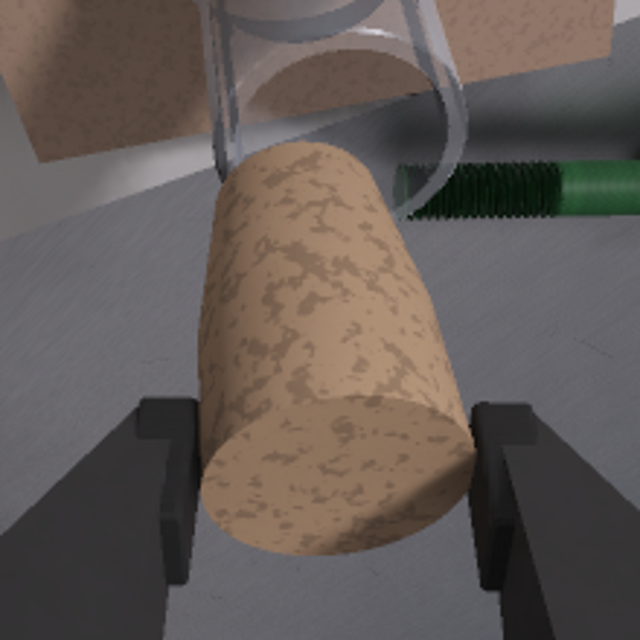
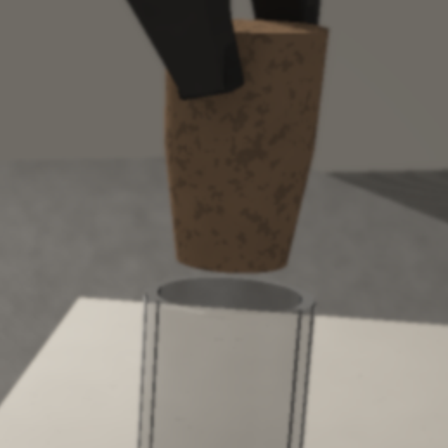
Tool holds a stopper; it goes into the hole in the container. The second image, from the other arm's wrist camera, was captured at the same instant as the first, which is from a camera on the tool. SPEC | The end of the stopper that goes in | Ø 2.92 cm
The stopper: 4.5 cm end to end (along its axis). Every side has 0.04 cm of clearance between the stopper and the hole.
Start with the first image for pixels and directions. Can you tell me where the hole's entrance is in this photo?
[341, 145]
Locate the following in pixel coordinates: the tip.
[296, 208]
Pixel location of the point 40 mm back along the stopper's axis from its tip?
[333, 444]
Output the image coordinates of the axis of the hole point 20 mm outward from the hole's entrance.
[361, 245]
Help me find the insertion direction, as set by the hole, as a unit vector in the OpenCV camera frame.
[-0.10, -0.81, 0.58]
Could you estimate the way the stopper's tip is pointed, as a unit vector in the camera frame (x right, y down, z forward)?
[-0.10, -0.81, 0.58]
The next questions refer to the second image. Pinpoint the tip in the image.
[231, 260]
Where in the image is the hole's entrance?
[229, 295]
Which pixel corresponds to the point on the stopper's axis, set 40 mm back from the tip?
[245, 55]
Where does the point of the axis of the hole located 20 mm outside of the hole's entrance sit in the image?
[236, 198]
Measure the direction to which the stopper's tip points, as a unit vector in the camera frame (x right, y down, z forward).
[-0.03, 0.94, 0.33]
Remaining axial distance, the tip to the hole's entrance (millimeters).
9 mm
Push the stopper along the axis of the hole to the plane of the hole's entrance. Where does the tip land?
[228, 304]
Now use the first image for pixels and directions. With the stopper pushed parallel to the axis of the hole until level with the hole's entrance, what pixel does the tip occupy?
[290, 165]
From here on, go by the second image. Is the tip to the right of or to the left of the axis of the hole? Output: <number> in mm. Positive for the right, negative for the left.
0
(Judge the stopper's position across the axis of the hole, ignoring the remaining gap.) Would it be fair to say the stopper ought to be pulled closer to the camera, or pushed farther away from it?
pushed
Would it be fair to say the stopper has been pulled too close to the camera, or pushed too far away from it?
pulled
